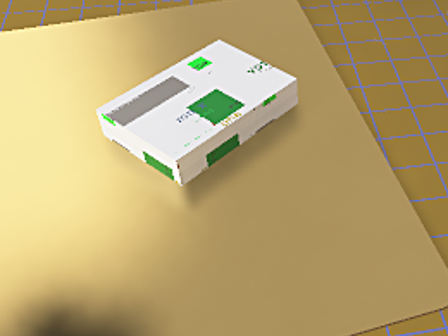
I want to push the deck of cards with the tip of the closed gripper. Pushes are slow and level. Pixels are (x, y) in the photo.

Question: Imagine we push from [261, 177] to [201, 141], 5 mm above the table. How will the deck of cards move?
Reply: It slides, and turns clockwise by about 20° (seen from above).
